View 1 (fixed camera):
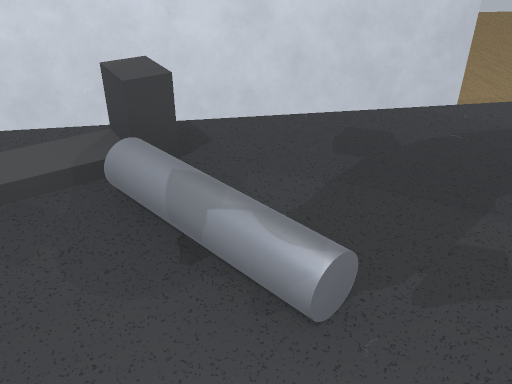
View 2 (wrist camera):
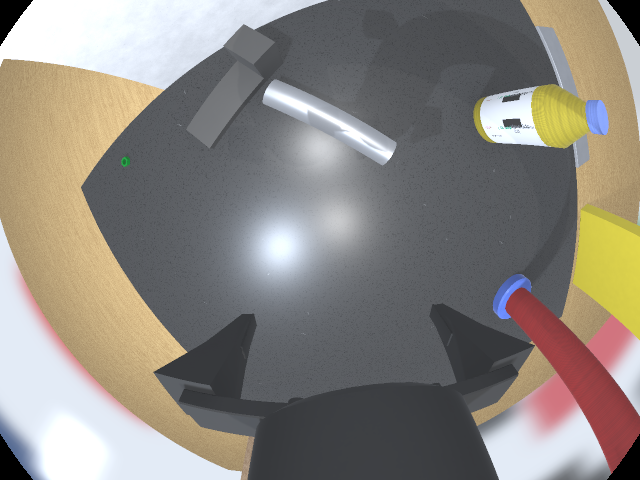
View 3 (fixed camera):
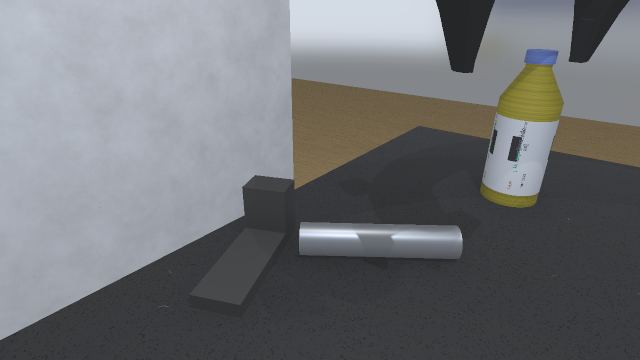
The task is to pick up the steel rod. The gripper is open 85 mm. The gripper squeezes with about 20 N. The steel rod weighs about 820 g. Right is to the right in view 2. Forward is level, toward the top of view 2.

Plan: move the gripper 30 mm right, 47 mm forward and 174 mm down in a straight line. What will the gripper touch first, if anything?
Nothing
